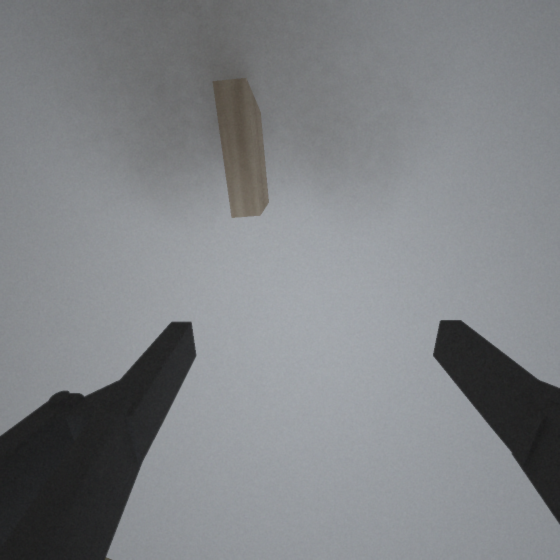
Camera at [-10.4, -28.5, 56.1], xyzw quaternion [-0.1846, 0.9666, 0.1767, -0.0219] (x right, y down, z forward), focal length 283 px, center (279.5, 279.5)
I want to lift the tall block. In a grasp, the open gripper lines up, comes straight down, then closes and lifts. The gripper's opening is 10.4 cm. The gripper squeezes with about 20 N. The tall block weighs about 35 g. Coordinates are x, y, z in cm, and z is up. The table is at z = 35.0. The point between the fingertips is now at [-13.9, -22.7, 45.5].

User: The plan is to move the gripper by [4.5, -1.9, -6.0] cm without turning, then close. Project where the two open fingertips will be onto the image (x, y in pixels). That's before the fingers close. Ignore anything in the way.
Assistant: [160, 234] and [336, 232]

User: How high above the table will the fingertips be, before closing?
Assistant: 4.6 cm

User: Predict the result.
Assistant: The fingers miss it, and close on air.

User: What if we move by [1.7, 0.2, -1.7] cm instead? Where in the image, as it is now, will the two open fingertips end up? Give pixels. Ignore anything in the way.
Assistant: [169, 312] and [384, 311]

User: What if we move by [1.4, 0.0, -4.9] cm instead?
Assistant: [197, 286] and [374, 285]

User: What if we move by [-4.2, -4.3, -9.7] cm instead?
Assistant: [306, 237] and [452, 235]

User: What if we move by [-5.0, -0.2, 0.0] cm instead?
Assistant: [301, 371] and [536, 371]

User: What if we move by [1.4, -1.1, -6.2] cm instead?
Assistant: [207, 263] and [374, 262]

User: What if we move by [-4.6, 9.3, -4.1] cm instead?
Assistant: [240, 434] and [390, 435]

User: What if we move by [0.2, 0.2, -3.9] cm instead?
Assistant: [210, 303] and [396, 302]

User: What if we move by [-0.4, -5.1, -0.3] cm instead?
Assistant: [240, 232] and [514, 228]
